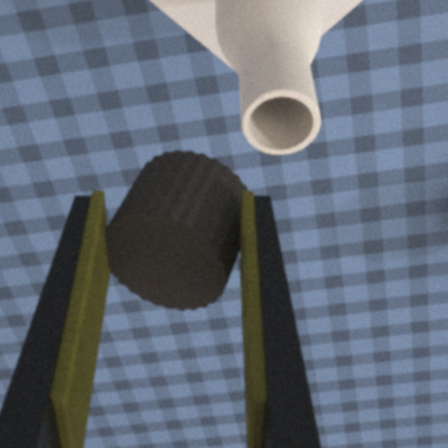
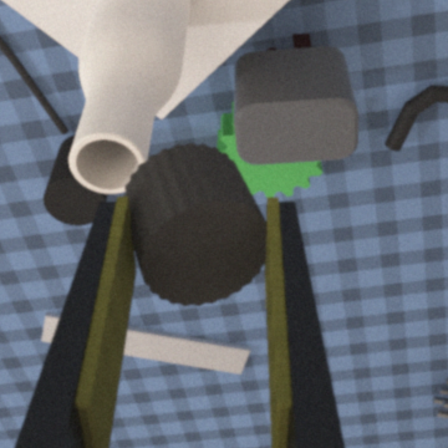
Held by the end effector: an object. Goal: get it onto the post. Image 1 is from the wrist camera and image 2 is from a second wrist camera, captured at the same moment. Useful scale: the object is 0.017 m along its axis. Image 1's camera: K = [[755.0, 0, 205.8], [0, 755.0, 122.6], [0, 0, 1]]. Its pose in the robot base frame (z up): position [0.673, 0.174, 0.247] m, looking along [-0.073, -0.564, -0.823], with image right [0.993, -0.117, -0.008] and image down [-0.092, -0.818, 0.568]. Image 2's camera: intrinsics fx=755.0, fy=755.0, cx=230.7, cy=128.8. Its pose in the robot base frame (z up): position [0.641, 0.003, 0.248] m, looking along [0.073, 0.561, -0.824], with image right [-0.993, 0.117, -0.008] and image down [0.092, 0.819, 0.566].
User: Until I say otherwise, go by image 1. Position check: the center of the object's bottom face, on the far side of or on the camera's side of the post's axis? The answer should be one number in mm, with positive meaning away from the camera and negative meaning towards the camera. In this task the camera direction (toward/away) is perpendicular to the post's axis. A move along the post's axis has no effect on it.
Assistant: +4
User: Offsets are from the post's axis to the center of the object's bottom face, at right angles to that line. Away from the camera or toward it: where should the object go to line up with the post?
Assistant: Toward it
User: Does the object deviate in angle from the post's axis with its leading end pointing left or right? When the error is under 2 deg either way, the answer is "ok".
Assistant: right
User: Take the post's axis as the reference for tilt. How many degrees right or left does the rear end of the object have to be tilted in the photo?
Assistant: 17° right.
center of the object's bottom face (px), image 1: (194, 198)
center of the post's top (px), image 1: (280, 123)
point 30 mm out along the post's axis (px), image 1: (294, 230)
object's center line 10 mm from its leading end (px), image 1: (176, 236)
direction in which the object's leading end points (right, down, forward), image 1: [0.30, -0.57, 0.77]
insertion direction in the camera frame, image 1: [0.01, -0.57, 0.82]
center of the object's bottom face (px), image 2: (183, 194)
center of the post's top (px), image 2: (107, 165)
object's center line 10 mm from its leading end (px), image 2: (197, 229)
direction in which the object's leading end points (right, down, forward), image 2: [-0.29, -0.52, 0.81]
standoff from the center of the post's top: 16 mm
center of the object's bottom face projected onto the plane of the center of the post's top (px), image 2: (188, 143)
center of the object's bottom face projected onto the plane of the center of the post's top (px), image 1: (196, 146)
